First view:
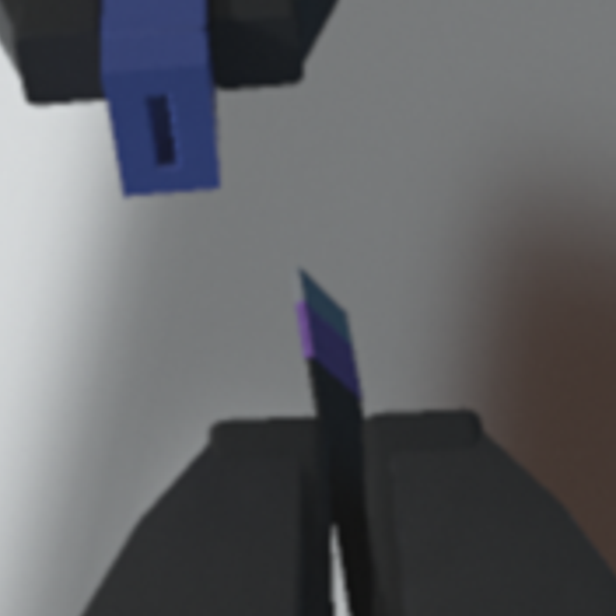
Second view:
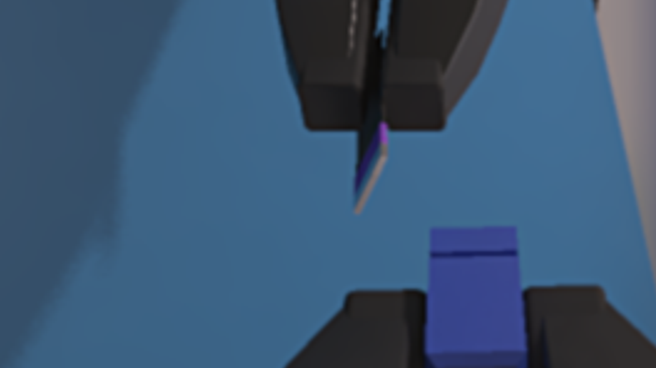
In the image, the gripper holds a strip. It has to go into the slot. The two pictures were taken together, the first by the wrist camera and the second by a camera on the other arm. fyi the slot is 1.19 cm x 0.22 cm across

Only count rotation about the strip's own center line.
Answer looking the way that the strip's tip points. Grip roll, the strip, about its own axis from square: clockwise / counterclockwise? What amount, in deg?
counterclockwise, 26°
